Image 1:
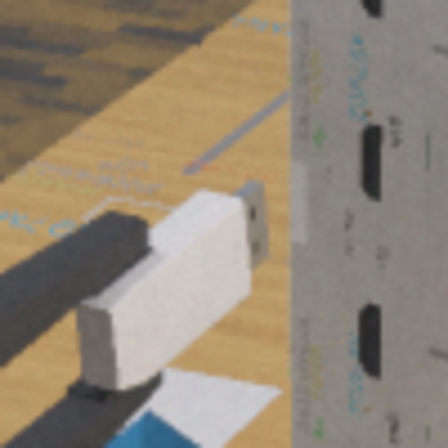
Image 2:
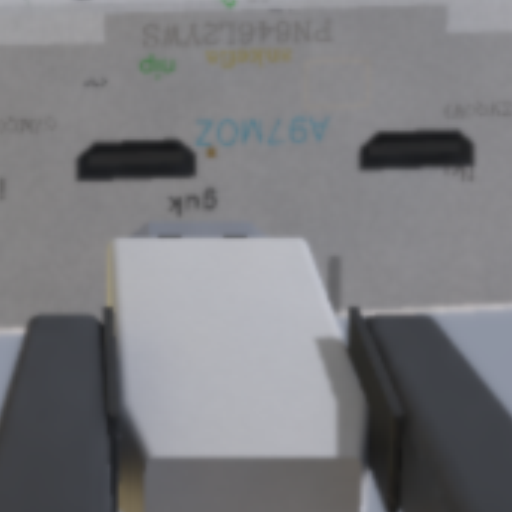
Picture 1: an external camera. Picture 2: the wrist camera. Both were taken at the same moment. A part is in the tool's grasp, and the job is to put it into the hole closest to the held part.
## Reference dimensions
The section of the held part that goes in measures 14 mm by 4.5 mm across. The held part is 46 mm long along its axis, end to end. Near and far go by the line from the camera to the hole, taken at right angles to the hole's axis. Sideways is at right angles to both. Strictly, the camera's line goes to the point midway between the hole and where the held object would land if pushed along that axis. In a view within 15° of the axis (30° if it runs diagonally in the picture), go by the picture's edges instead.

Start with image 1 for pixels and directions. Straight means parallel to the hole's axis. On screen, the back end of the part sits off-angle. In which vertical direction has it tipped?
Down
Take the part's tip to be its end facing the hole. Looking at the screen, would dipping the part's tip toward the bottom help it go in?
Yes
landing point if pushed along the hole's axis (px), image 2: (143, 157)
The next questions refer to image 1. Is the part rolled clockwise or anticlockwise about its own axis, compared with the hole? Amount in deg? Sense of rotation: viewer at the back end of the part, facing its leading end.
0°
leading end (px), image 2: (198, 242)
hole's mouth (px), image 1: (370, 161)
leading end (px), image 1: (256, 216)
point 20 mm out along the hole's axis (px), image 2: (168, 209)
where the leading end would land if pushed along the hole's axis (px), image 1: (369, 157)
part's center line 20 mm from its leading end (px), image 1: (189, 271)
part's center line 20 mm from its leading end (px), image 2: (217, 335)
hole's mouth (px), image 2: (136, 160)
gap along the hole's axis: 31.9 mm
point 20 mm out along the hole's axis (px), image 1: (301, 198)
